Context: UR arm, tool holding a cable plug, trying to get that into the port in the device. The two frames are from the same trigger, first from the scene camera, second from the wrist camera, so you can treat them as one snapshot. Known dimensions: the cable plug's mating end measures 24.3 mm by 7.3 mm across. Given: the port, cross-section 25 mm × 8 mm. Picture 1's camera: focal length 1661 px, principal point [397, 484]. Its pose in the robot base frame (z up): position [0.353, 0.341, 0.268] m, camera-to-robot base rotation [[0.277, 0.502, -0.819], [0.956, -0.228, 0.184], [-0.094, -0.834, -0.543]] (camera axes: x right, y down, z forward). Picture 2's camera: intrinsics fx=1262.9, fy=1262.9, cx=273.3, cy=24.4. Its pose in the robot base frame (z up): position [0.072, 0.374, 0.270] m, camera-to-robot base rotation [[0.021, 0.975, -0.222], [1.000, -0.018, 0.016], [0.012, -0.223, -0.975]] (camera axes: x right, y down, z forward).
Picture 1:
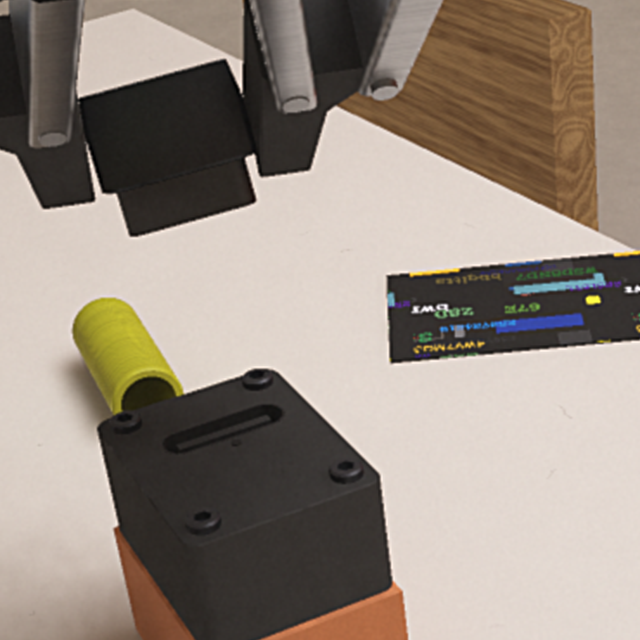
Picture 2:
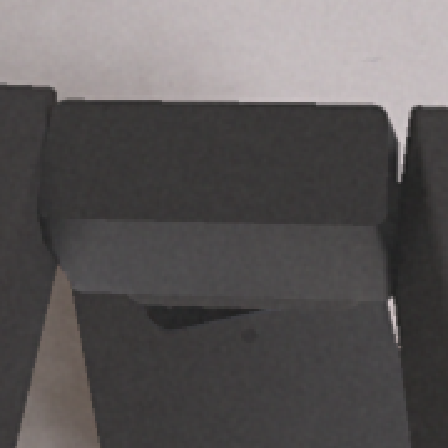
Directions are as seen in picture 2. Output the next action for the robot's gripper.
Swing the cable plug's tail end 5.0° to the right and 17.3° toward the bottom of the picture, pivoting on its leading end. Turn it 14.9° anticlockwise, as seen from its tail end. Shift the cable plug 1.4 mm to the left. Then push it straight in.
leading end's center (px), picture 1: [193, 219]
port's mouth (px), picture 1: [223, 428]
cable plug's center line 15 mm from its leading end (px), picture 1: [170, 138]
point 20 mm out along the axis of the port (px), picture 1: [207, 339]
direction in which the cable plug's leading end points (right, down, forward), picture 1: [0.25, 0.93, 0.29]
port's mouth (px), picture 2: [238, 282]
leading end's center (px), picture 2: [245, 271]
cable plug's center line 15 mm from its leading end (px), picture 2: [228, 212]
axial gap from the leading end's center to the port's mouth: 44.7 mm
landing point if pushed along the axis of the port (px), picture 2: [248, 282]
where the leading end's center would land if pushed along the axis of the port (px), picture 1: [229, 427]
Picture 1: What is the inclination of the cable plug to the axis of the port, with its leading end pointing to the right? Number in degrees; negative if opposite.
+6.4
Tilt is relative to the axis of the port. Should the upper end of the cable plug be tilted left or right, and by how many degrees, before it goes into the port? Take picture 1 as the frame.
Right, 6.4 degrees
